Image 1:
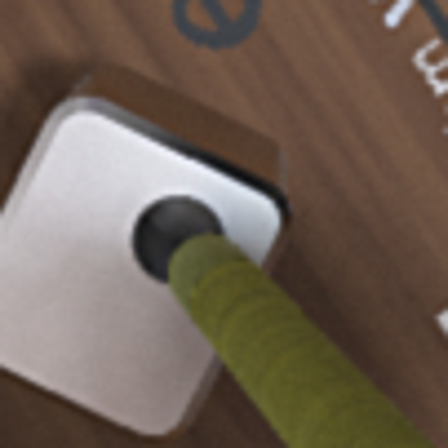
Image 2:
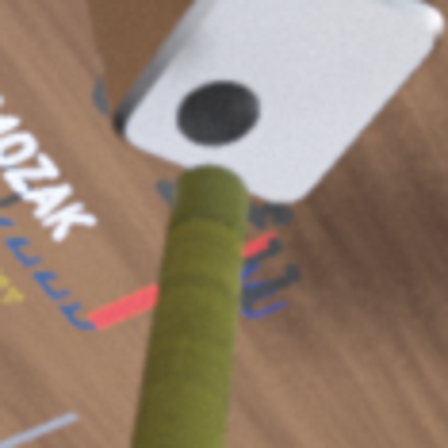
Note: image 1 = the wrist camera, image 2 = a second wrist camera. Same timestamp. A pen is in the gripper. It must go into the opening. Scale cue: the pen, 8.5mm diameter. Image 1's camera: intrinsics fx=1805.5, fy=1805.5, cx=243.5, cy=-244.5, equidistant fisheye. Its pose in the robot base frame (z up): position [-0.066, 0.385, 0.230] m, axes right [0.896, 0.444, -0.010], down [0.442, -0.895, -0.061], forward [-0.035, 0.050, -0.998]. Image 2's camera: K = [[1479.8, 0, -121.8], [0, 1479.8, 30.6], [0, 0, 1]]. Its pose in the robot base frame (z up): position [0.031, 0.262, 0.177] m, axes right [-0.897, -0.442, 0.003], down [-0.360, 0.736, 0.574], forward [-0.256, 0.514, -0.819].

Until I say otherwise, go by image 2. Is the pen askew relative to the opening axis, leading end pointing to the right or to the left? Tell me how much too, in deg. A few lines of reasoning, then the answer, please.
Leading end at [211, 189]
30 mm back along its center line: [187, 369]
If it were straight, that would be at [269, 392]
The difference has a component of 71.1 px to the left
At about 10.41 px/mm, that's 71.1 / 10.41 = 6.8 mm
Its back end leans asin(6.8 / 30) = 13° that way, so its leading end points to the right
Final answer: right, 13 deg

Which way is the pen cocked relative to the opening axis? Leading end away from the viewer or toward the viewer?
away

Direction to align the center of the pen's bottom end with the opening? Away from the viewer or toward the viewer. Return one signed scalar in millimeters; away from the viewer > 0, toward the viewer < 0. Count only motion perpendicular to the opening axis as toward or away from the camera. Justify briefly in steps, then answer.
Image 2: leading end at [211, 189], opening at [218, 114]
Image 1: leading end at [205, 270], opening at [178, 240]
Let g be the gap along the axis, d the offset away from image 2's camera, and s the offset to the right in image 2
s ≈ -3.2 mm
In image 2 it looks 8.0 mm out along the axis: 0.64 g + 0.76 d + 0.01 s = 8.0
In image 1 it looks 2.4 mm out along the axis: 0.21 g - 0.83 d + 0.52 s = 2.4
Solving: g = 14.1 mm, d = -1.3 mm
Final answer: +1.3
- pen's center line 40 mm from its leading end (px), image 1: [323, 406]
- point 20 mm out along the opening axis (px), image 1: [169, 281]
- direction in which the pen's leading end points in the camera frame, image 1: [-0.26, -0.01, 0.97]
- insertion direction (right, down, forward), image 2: [0.00, -0.57, 0.82]
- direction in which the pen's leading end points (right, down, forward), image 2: [0.26, -0.50, 0.83]
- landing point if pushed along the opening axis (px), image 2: [190, 113]
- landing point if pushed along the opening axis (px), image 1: [209, 242]
